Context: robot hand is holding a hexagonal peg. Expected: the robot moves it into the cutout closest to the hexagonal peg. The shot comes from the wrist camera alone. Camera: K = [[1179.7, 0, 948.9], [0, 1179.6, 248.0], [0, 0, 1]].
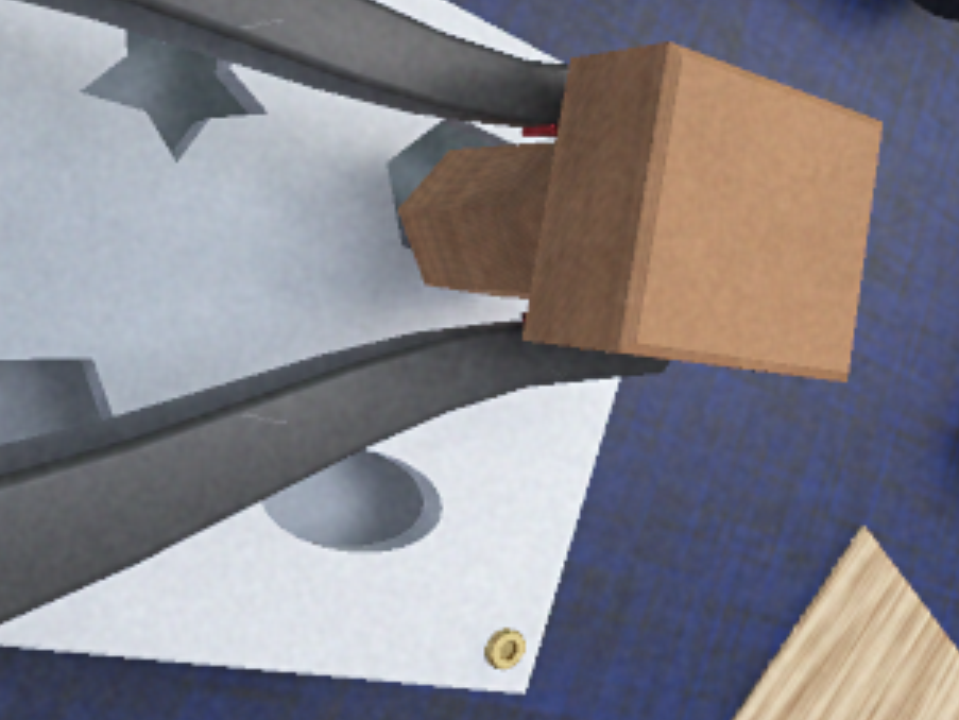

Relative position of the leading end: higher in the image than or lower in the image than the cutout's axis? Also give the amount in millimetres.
lower, 4.0 mm
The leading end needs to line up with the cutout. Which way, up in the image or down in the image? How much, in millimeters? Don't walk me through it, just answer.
up, 4.0 mm
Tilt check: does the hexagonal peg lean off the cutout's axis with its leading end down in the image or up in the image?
up
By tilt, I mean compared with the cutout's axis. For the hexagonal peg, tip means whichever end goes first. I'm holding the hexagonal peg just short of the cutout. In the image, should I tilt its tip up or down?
Down
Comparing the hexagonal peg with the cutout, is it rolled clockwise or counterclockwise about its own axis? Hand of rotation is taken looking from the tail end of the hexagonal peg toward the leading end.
counterclockwise
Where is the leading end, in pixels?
x=474, y=224
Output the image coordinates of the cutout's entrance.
x=464, y=194
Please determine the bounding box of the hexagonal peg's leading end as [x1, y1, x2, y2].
[401, 152, 541, 295]
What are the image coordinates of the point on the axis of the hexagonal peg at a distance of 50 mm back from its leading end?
x=718, y=224
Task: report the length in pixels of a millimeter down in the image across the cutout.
7.7
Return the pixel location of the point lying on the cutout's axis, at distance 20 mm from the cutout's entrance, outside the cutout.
x=544, y=186
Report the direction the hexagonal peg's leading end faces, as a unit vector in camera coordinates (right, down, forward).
[-0.76, -0.01, 0.66]
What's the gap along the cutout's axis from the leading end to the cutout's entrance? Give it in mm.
2.2 mm
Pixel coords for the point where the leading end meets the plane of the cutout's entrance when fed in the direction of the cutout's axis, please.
x=466, y=225
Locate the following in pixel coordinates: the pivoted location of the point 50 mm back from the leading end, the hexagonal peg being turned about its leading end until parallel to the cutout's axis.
x=716, y=209
